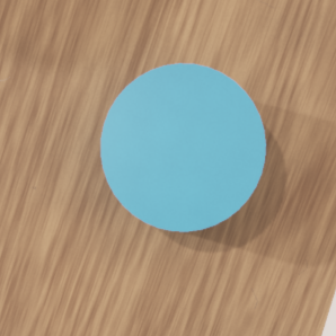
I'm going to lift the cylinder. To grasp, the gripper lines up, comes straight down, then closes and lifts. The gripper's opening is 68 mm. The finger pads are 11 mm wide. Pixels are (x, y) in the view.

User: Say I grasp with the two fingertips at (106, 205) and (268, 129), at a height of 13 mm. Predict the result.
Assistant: It's held firmly, and lifts cleanly.
